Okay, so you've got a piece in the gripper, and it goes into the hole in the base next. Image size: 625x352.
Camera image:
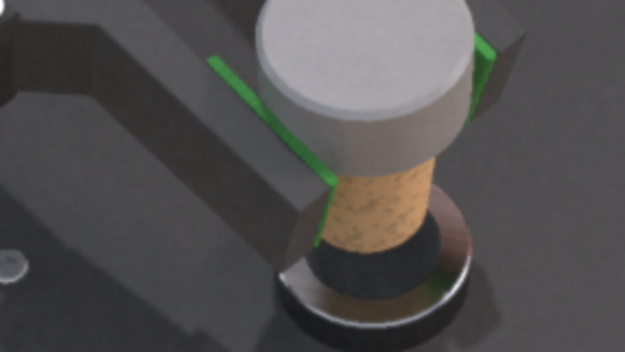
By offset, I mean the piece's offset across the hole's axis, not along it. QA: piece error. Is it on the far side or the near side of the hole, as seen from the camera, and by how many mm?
Near side, 1 mm
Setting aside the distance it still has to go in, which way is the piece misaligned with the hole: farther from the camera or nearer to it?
Nearer
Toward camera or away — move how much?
1 mm away from the camera.
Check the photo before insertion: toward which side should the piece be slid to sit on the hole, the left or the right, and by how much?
The right, 1 mm
